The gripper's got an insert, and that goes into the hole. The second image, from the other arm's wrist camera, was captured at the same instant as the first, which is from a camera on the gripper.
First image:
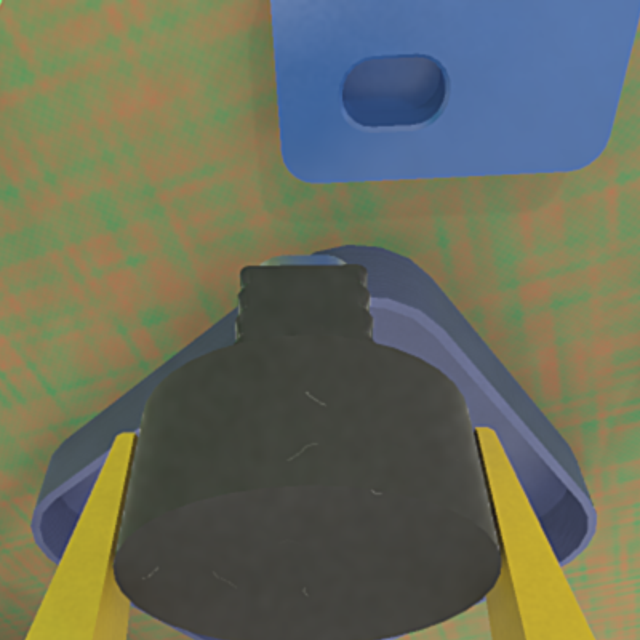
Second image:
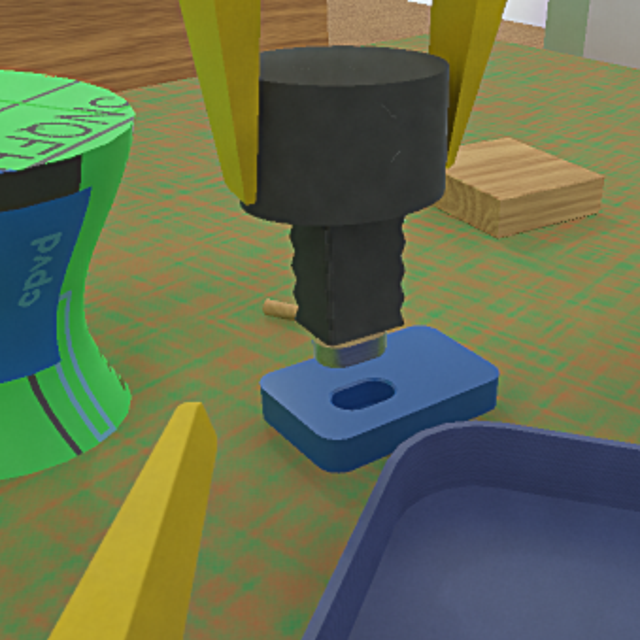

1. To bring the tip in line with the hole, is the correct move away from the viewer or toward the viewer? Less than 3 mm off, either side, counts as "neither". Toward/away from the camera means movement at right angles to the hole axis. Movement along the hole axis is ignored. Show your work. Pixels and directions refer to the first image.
The first image: tip at [303, 281], hole at [394, 94]
The second image: tip at [350, 353], hole at [363, 393]
Let g be the gap along the axis, d the offset away from the first image's camera, and s the offset to the right in the first image
s ≈ -20.9 mm
In the first image it looks 24.5 mm out along the axis: 0.34 g + 0.92 d + 0.18 s = 24.5
In the second image it looks 10.0 mm out along the axis: 0.85 g - 0.4 d + 0.35 s = 10.0
Solving: g = 29.7 mm, d = 19.8 mm
Answer: toward
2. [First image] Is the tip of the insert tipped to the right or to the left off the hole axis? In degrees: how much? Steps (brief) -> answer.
Tip at [303, 281]
50 mm back along its center line: [306, 475]
If it were straight, that would be at [306, 475]
The difference has a component of 0.0 px to the left
At about 7.11 px/mm, that's 0.0 / 7.11 = 0.0 mm
Its rear end leans asin(0.0 / 50) = 0° that way
Answer: 0°
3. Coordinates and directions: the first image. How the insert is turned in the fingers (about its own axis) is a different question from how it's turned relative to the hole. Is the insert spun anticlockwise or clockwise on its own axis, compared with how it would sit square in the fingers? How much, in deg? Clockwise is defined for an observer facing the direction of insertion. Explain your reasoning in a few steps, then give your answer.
Across its tip, its midline runs from [255, 282] to [351, 280]
Square in the fingers, that would run from [255, 282] to [351, 280]
So it's rolled about 0°
Answer: 0°
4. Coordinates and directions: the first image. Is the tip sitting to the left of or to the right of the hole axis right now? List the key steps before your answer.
Tip at [303, 281], hole at [394, 94]
Gap along the axis ≈ 29.7 mm
Pushed straight in, it lands at [302, 206]
Its miss has a component of 103.2 px to the left
Scale that way ≈ 4.94 px/mm
Offset = 103.2 / 4.94 = 20.9 mm
Answer: left
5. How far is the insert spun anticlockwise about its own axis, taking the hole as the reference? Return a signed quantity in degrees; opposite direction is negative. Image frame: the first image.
-2
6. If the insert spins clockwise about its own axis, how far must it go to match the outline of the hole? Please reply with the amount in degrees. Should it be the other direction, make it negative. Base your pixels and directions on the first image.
-2
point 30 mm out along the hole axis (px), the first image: [411, 161]
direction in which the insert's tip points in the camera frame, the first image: [-0.01, -0.73, 0.69]
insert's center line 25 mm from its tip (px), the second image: [348, 259]
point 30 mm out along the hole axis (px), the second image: [362, 301]
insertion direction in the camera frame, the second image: [-0.08, 0.81, 0.58]
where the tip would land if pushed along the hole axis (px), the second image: [352, 449]
